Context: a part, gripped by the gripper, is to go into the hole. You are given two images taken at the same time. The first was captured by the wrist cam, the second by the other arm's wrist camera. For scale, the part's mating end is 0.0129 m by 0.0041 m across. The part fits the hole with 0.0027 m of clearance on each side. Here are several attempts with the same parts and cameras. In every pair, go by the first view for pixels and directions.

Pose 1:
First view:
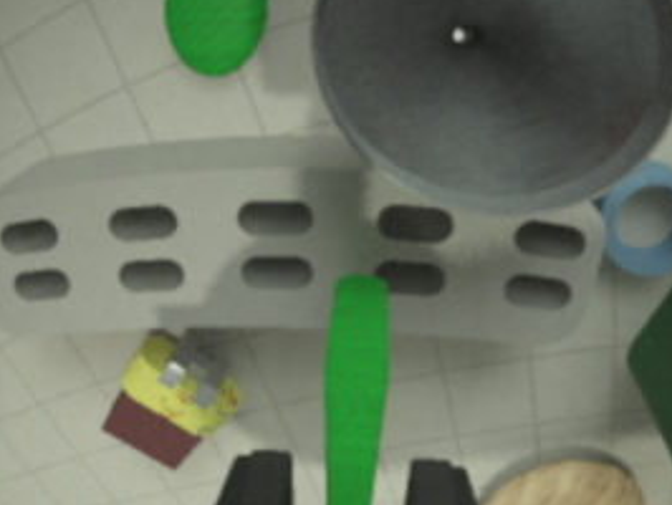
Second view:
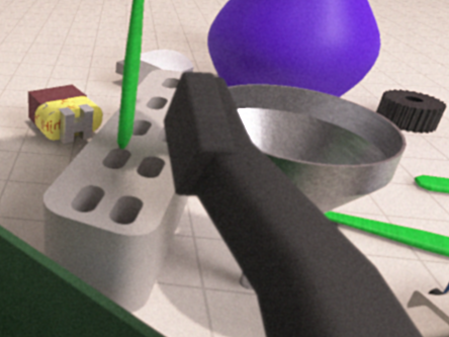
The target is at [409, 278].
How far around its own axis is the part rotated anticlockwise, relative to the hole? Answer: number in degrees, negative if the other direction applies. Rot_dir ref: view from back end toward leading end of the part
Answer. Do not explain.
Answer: -1

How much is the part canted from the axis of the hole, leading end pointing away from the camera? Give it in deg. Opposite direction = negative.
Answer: 0

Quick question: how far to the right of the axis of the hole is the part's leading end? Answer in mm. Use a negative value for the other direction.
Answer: -11.9
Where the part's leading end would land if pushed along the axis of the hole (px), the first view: [361, 278]

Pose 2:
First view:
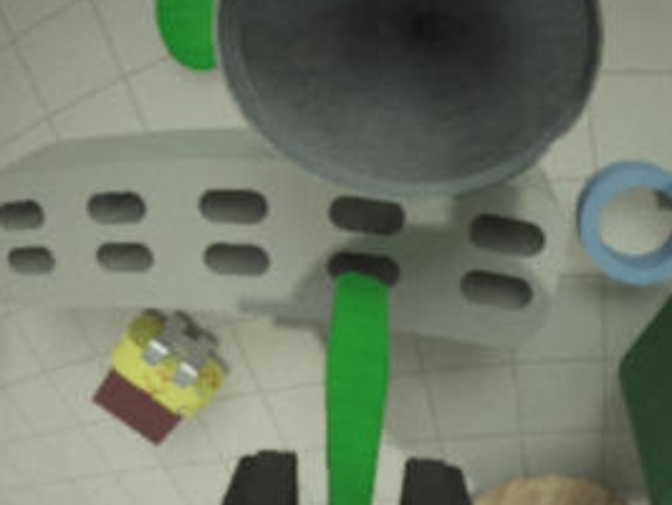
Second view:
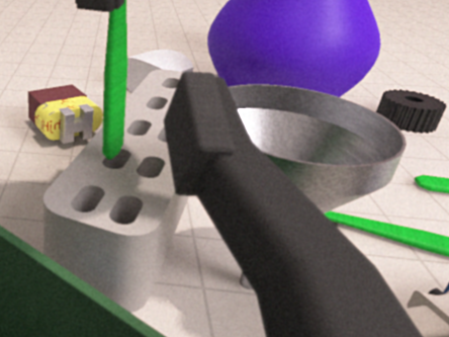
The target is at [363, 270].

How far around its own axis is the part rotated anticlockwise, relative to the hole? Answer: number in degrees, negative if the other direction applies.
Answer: -15

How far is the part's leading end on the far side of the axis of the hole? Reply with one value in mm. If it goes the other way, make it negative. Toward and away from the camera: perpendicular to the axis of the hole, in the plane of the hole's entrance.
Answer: 1.9
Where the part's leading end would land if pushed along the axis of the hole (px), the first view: [363, 277]

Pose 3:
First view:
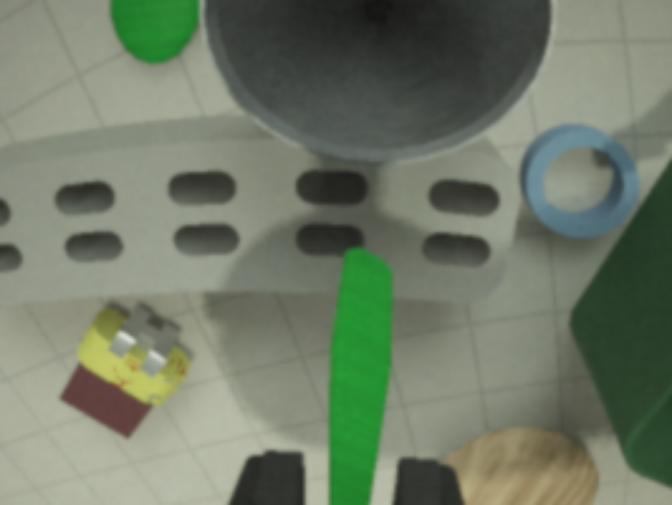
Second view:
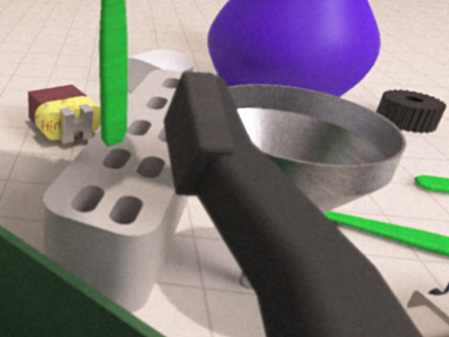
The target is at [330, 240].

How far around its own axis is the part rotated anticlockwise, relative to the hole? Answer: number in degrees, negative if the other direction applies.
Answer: -28

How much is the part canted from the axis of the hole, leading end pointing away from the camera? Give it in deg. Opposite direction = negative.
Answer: -5

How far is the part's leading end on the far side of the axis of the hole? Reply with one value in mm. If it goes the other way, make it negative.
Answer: -2.0

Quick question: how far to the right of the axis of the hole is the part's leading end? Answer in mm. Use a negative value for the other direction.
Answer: 10.2
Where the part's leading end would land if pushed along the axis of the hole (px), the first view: [370, 237]

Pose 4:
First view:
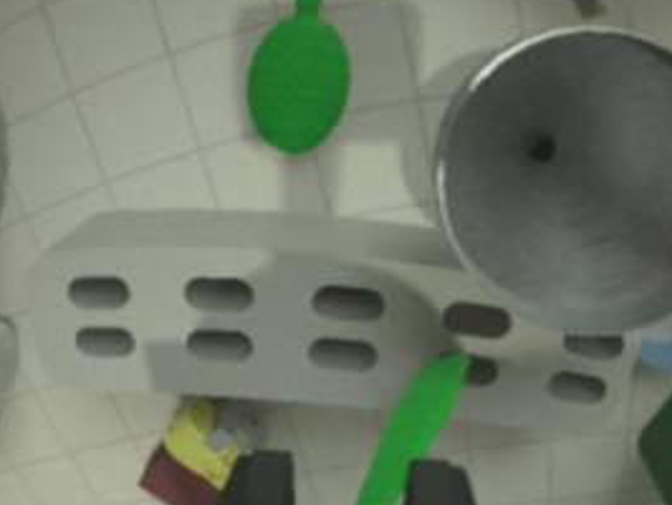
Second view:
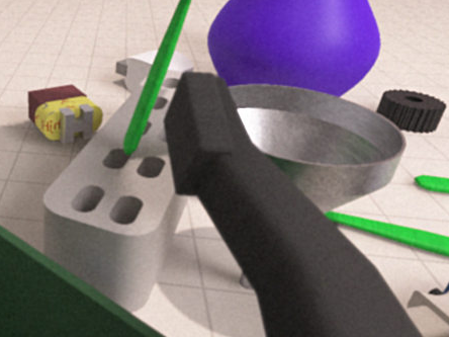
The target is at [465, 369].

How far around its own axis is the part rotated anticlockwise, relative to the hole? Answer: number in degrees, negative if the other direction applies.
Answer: 27

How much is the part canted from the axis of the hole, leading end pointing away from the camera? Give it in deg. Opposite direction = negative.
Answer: 16

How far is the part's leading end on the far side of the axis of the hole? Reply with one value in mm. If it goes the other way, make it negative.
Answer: -4.6

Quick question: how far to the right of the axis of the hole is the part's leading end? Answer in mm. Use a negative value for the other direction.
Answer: -4.2
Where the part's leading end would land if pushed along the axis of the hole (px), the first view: [446, 358]

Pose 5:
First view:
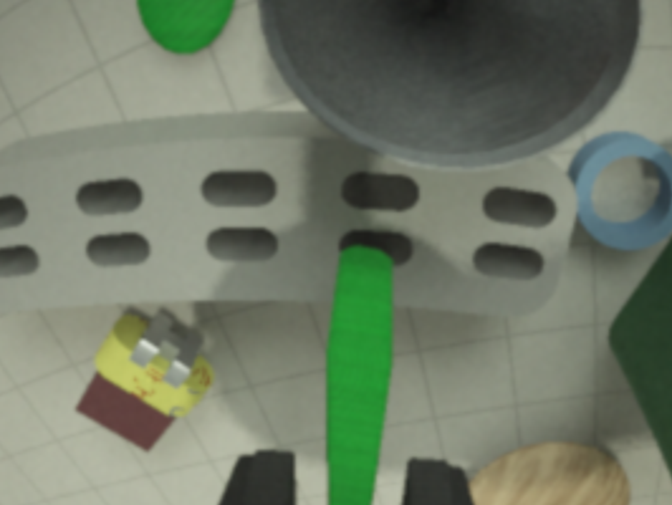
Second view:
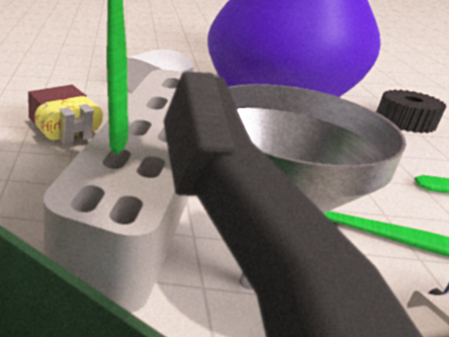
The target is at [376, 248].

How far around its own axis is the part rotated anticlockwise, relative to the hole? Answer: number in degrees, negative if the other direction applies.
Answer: -9

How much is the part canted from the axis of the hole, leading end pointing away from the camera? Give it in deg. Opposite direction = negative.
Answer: -6

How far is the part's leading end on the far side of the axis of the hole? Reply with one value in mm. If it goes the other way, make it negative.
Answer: -0.1

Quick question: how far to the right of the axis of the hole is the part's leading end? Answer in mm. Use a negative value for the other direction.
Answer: -2.2
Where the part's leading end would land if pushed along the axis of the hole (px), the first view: [367, 247]
